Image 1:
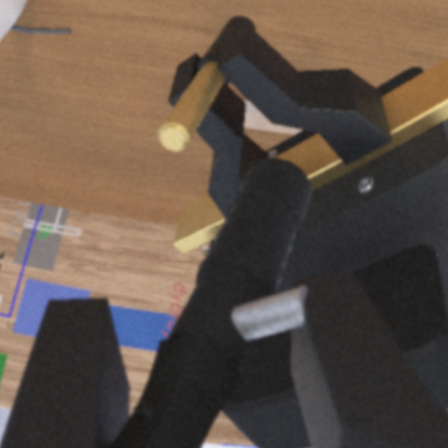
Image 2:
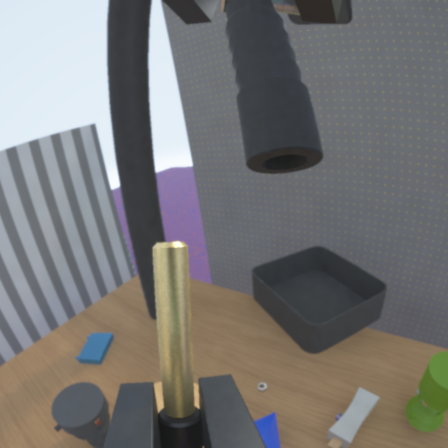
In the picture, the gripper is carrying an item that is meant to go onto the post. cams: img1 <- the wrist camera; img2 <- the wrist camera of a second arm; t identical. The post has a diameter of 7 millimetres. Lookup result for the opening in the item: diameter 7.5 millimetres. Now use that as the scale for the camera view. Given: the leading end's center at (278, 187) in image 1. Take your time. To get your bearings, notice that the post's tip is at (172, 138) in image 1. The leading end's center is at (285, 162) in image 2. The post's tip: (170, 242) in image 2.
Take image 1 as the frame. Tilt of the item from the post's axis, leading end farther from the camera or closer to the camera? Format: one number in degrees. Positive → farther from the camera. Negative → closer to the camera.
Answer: +1
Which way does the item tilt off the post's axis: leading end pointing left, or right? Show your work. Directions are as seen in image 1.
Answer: Leading end at (278, 187)
50 mm back along its center line: (184, 395)
If it were straight, that would be at (217, 415)
The difference has a component of 39.4 px left
At about 8.57 px/mm, that's 39.4 / 8.57 = 4.6 mm
Its back end leans asin(4.6 / 50) = 5° that way, so its leading end points right
=> Right
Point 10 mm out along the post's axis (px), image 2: (167, 192)
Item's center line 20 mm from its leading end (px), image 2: (264, 62)
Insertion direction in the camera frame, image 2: [0.05, 1.00, 0.08]
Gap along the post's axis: 12.0 mm
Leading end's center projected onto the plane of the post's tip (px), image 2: (290, 238)
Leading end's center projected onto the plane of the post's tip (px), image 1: (285, 155)
